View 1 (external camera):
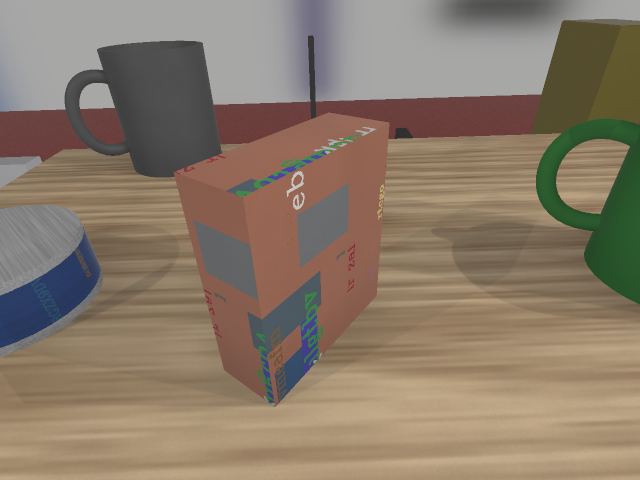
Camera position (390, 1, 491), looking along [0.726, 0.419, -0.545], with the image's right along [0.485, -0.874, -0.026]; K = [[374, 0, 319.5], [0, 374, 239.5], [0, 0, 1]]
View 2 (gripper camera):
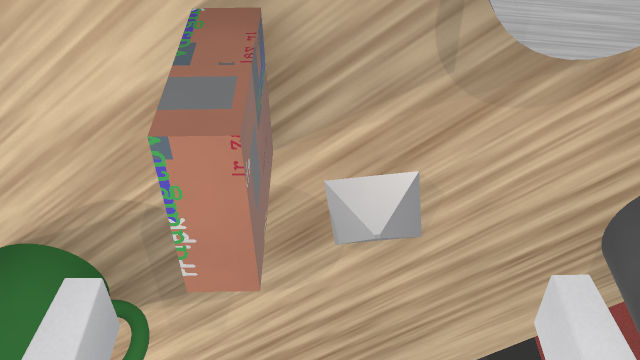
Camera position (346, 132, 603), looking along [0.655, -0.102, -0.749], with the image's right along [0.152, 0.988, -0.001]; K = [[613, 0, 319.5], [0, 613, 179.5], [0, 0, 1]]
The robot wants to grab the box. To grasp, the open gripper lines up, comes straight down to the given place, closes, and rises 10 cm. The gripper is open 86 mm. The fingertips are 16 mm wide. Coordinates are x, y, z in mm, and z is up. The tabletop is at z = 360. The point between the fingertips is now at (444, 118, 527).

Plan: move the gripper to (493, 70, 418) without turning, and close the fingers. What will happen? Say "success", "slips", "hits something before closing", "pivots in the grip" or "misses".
success

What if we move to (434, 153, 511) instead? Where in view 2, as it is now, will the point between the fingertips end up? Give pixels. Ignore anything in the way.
(487, 188)

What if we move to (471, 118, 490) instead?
(338, 249)

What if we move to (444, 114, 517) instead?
(305, 262)

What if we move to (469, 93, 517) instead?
(237, 339)
